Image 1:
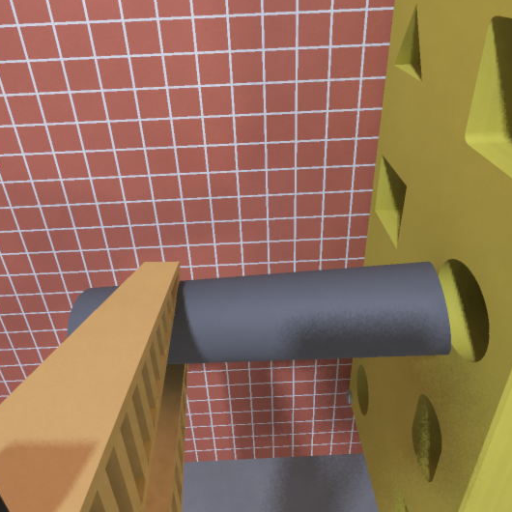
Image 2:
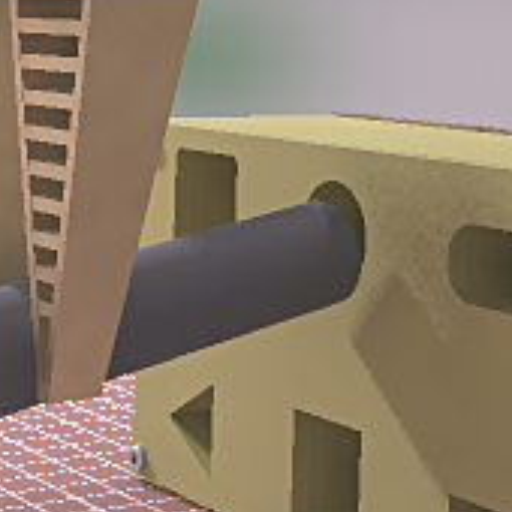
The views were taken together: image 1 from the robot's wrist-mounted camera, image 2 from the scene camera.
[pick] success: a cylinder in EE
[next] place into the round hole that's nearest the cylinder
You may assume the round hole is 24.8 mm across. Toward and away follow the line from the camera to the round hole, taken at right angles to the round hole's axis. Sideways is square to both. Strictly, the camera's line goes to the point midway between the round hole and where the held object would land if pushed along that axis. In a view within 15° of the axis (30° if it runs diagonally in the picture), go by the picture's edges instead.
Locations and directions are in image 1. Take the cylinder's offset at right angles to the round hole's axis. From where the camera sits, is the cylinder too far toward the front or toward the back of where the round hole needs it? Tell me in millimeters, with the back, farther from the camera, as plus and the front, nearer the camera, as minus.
+3.7 mm

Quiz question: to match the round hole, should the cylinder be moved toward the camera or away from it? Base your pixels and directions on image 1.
Toward it

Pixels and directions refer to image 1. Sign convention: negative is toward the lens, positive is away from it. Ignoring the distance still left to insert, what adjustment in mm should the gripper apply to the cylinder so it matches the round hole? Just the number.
-3.7

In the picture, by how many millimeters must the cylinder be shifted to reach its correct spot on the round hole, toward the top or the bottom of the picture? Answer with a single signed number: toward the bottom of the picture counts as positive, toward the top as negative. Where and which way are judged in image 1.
+0.8 mm

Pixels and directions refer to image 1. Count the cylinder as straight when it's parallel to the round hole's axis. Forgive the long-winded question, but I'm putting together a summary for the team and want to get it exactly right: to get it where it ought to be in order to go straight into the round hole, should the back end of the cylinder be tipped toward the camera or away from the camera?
Toward

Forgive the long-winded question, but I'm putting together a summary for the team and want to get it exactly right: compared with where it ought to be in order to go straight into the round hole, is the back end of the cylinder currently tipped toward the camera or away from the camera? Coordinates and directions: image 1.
Away
